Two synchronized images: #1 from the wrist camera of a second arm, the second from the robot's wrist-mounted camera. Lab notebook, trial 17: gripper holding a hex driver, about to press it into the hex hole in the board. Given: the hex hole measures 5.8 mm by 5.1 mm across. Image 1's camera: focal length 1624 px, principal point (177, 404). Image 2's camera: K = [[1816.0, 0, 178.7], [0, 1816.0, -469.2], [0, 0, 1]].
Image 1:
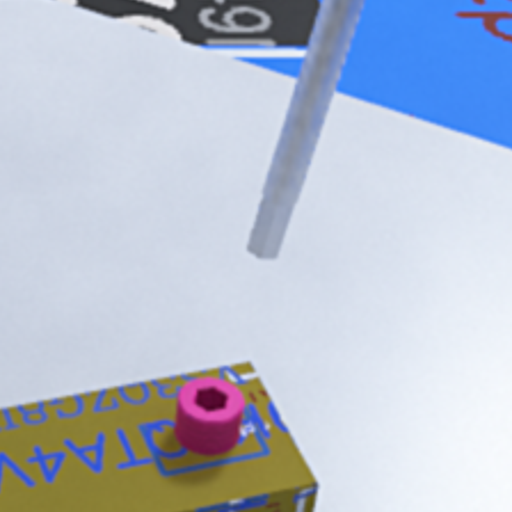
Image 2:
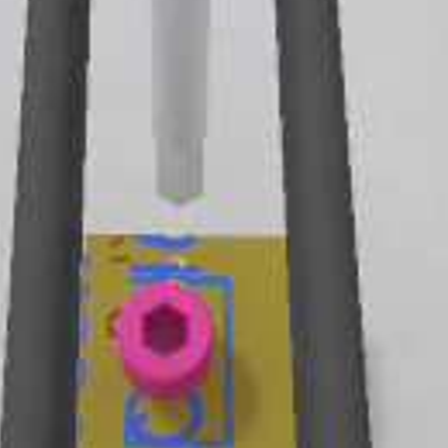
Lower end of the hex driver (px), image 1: (262, 250)
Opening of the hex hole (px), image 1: (210, 399)
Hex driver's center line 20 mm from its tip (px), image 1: (299, 137)
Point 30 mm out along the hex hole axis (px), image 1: (227, 252)
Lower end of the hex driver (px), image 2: (179, 184)
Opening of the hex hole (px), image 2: (165, 329)
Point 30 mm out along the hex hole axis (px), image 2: (160, 233)
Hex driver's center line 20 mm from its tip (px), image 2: (180, 70)
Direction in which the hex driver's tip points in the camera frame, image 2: [0.00, 0.77, 0.64]
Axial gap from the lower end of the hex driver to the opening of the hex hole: 31 mm
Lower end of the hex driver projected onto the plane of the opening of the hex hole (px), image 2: (182, 287)
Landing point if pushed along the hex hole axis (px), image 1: (241, 401)

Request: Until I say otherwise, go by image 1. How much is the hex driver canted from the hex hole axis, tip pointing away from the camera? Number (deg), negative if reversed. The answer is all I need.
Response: -4

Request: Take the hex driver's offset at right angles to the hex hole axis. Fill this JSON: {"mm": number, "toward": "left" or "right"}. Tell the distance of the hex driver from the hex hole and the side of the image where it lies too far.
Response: {"mm": 5, "toward": "right"}

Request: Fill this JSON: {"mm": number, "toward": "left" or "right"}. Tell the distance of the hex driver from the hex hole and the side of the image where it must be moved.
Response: {"mm": 5, "toward": "left"}

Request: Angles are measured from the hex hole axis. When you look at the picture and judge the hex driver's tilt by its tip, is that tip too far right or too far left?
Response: The tip is too far left.

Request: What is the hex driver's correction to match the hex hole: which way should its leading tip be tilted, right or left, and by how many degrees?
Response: Right, 9 degrees

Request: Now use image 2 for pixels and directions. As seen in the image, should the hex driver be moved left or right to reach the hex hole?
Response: Left

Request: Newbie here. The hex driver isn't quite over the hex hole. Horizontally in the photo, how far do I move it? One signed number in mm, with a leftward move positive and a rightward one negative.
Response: +2 mm
